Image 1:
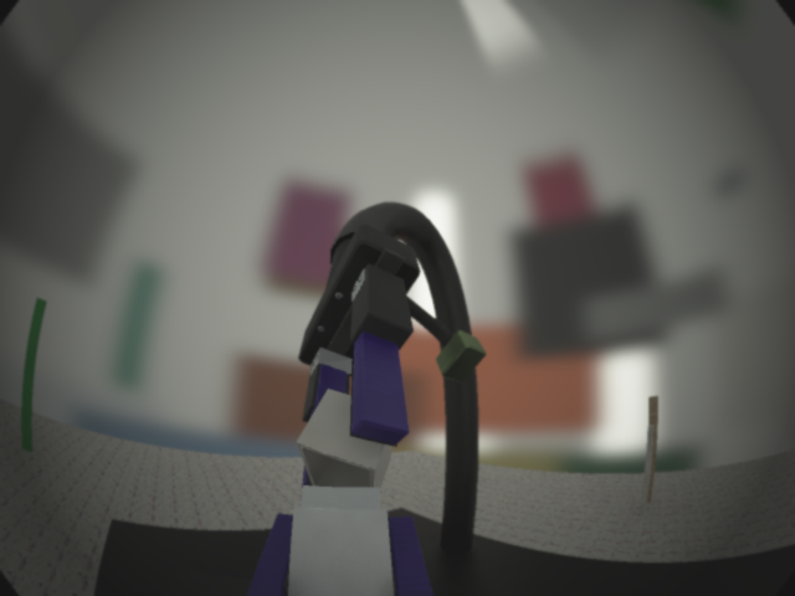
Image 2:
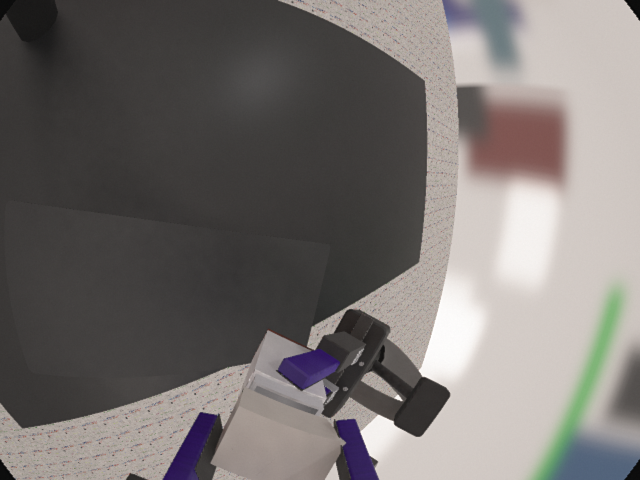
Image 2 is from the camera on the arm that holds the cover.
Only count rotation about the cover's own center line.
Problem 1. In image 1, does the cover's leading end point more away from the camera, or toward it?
Toward
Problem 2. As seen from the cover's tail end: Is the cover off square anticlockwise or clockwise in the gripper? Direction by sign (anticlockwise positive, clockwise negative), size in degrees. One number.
-25
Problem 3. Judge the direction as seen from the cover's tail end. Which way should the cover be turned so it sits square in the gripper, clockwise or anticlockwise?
Anticlockwise
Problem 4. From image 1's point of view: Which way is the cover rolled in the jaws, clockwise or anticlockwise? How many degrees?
Anticlockwise, 25 deg
